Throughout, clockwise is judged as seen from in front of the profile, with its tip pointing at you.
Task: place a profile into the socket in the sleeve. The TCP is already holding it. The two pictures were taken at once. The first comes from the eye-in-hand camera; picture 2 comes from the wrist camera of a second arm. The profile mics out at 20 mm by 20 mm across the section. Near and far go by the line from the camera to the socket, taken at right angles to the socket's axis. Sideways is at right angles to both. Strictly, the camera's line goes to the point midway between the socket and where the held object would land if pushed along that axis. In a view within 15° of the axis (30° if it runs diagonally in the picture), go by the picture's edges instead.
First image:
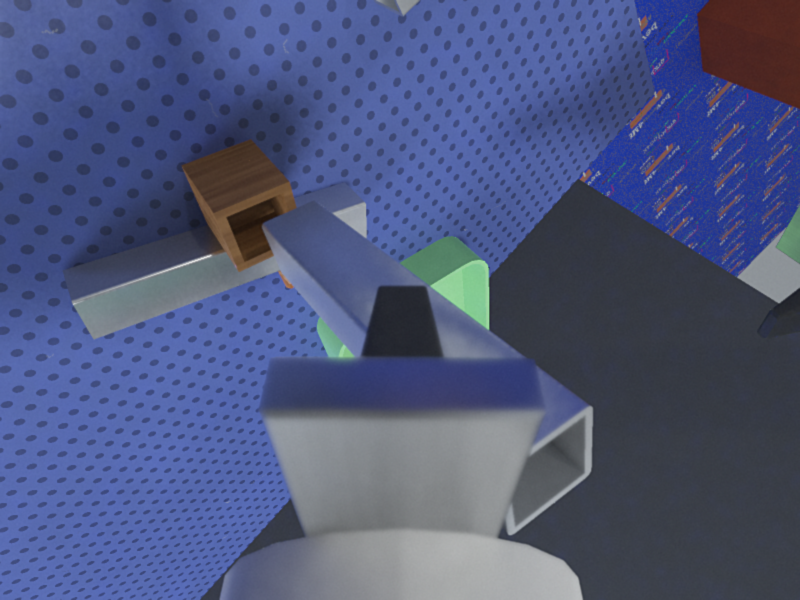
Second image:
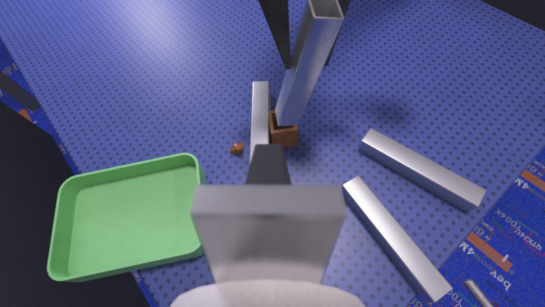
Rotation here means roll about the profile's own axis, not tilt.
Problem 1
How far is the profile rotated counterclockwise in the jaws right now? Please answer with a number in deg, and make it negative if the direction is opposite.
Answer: -6

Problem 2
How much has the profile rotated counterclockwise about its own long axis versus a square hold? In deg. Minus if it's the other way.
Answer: -6

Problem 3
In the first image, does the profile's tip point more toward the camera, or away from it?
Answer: Away
